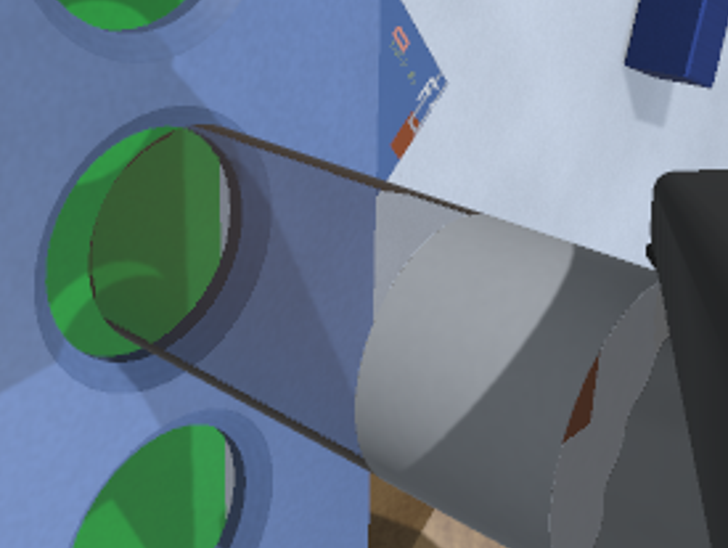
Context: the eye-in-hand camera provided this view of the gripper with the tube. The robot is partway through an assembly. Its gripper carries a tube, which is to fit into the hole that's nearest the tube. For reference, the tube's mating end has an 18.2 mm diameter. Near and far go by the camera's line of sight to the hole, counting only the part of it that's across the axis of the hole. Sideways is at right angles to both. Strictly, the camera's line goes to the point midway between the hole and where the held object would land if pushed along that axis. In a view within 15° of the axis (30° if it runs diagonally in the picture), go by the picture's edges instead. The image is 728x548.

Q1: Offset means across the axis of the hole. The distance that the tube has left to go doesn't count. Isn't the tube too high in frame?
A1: Yes
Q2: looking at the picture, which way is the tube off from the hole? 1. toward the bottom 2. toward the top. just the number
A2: 2
